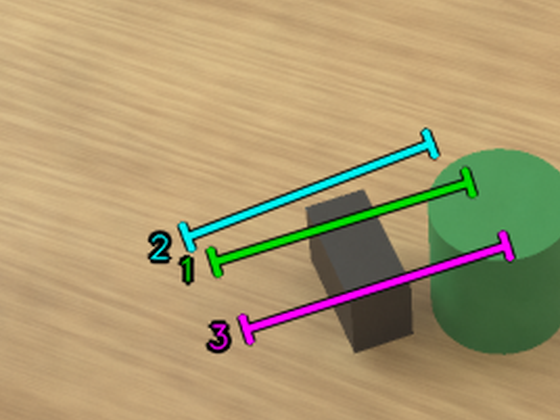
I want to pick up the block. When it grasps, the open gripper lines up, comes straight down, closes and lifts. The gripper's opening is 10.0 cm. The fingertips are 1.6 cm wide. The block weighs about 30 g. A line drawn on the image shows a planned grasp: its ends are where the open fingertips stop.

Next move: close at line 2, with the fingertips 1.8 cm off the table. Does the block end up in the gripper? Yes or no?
No
